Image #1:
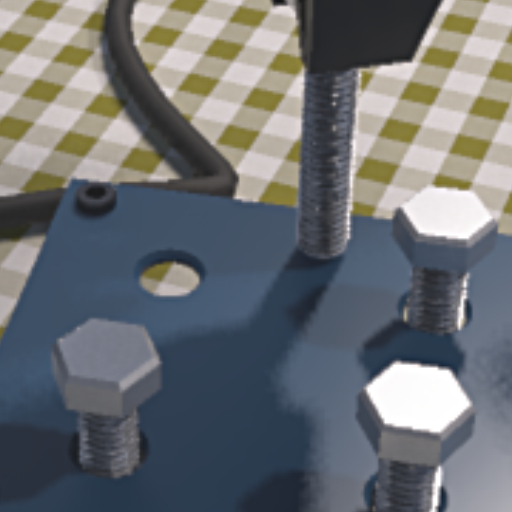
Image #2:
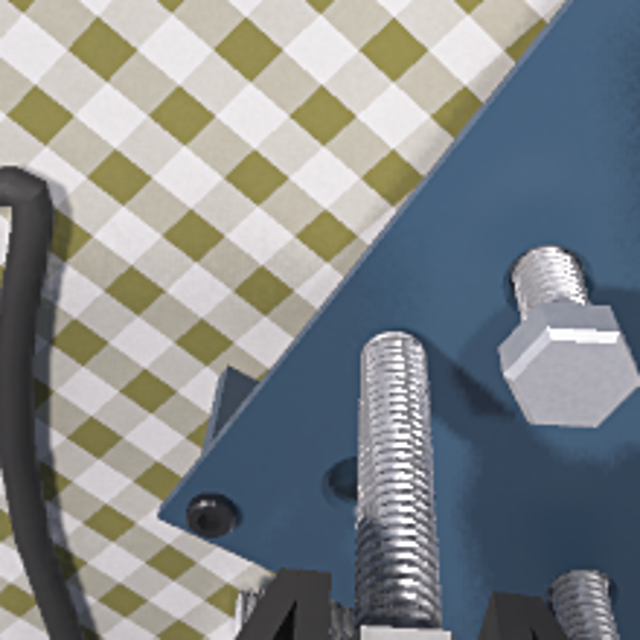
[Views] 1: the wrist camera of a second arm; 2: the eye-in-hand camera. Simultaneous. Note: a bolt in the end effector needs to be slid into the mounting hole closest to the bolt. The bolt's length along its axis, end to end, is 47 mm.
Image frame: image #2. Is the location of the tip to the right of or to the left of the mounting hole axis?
Right
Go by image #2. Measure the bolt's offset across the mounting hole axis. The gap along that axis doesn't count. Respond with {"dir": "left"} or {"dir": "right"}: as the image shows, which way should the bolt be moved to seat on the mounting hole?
{"dir": "left"}
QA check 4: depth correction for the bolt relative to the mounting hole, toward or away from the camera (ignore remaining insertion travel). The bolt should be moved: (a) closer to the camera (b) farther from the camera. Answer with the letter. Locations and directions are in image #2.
b
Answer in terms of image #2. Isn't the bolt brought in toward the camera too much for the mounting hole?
Yes
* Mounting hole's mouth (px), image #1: (169, 272)
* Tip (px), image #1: (321, 243)
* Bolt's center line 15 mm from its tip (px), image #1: (326, 162)
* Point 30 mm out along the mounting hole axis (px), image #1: (168, 106)
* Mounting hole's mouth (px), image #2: (362, 486)
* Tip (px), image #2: (393, 356)
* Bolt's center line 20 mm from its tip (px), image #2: (395, 481)
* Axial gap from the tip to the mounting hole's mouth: 0.16 cm
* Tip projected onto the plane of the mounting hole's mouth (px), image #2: (393, 347)
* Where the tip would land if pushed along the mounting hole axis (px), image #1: (320, 251)
